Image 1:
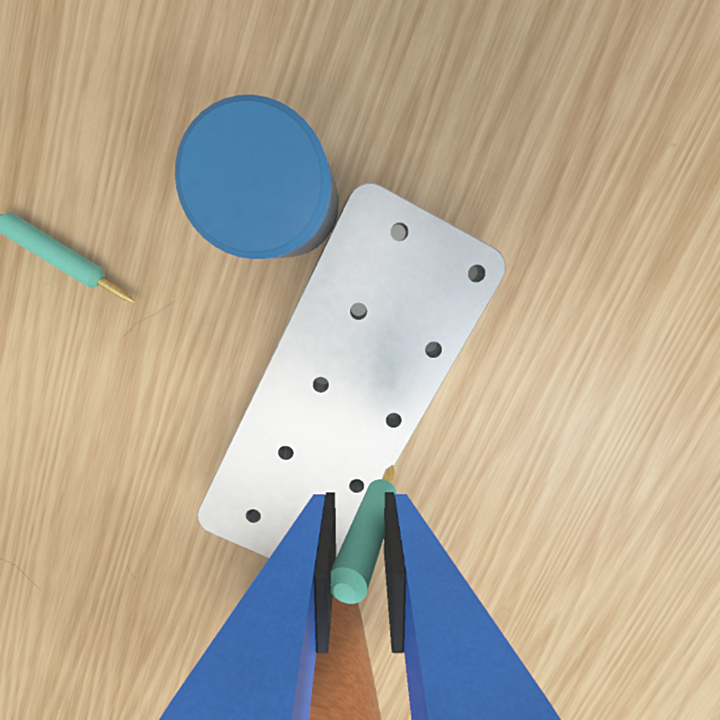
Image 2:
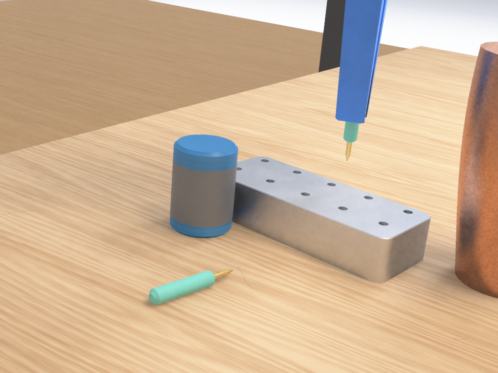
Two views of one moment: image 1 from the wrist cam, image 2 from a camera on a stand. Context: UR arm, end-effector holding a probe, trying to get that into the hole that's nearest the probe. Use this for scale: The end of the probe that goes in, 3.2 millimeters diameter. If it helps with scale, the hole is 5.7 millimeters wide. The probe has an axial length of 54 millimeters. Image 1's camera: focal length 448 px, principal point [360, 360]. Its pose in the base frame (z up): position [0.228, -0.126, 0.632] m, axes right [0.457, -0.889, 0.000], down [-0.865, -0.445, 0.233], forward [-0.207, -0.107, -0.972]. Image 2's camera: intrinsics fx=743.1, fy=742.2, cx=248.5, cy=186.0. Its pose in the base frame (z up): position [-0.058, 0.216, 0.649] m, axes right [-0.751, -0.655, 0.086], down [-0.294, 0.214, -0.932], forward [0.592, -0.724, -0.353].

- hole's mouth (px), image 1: [393, 420]
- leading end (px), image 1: [392, 465]
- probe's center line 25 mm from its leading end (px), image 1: [375, 510]
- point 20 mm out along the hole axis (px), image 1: [398, 444]
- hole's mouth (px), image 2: [331, 184]
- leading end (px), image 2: [347, 161]
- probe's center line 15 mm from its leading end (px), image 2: [349, 140]
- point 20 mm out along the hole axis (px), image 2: [335, 154]
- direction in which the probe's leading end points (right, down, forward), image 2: [-0.04, 0.82, 0.57]
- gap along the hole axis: 17.7 mm
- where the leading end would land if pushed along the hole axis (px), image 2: [343, 187]
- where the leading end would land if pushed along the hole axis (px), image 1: [388, 441]

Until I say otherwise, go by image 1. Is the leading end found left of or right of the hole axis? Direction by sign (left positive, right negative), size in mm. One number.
2.9

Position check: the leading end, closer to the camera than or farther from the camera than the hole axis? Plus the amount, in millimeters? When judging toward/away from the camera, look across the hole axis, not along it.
7.4 mm farther

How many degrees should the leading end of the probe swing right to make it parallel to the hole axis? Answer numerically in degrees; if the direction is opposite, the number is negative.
-14
